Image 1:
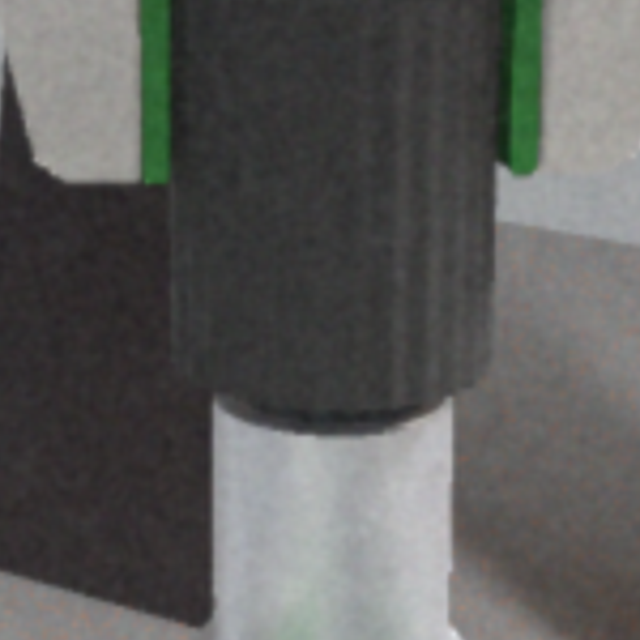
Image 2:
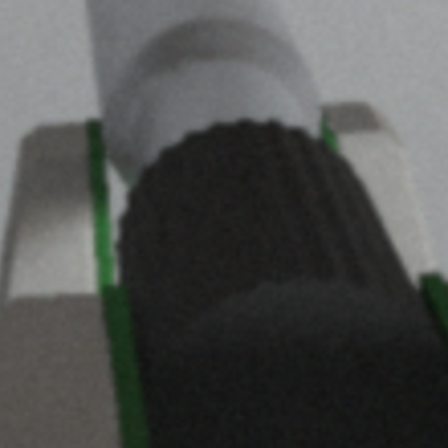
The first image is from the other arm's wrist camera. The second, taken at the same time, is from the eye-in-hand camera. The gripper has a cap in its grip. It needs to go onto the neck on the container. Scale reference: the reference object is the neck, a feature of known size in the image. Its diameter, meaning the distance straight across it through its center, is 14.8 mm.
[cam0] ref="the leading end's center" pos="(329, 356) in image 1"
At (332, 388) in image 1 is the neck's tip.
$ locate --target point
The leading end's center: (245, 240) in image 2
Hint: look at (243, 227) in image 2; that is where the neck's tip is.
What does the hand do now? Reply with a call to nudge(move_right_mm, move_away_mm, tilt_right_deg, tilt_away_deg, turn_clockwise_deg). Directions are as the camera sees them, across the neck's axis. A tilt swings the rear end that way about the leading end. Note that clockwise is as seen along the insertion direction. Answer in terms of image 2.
nudge(0.1, 0.1, 0, 0, 0)
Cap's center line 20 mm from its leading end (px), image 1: (332, 33)
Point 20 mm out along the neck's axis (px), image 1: (334, 68)
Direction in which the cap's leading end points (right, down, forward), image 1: [0.01, 0.98, 0.21]
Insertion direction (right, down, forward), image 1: [0.01, 0.98, 0.21]
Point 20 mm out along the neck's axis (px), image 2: (289, 379)
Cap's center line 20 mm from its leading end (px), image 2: (292, 397)
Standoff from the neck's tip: 2.1 mm
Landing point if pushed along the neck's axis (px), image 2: (242, 226)
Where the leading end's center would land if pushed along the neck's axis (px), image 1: (329, 388)
